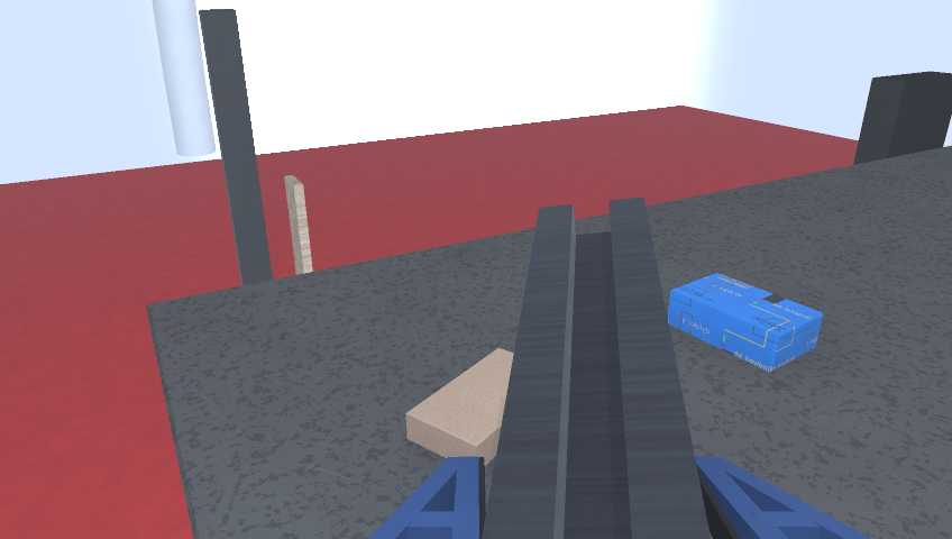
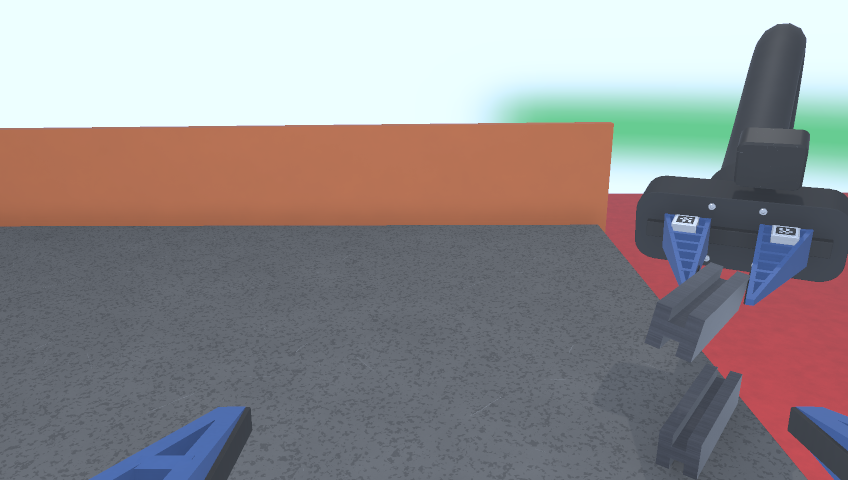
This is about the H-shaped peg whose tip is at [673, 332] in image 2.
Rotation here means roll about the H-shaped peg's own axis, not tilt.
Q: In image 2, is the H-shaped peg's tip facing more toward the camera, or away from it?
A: toward

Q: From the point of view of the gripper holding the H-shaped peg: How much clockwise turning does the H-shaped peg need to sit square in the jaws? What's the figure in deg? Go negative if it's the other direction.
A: 10

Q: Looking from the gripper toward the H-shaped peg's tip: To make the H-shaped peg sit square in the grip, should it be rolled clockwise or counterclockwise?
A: clockwise
